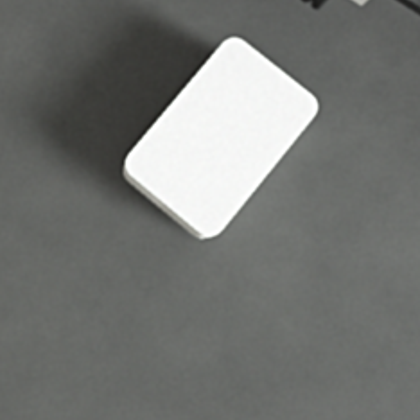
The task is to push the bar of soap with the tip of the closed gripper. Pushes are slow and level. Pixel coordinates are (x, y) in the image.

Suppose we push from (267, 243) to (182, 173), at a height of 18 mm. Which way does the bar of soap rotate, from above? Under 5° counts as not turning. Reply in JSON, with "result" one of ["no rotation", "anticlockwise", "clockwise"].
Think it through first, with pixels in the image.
In the image, it goes mostly left.
The center of mass is at (217, 139). Projected to the push's height, it's at (220, 136).
The push's line passes below the center of mass.
Pushing left, below the center of mass, turns it clockwise.
Answer: {"result": "clockwise"}
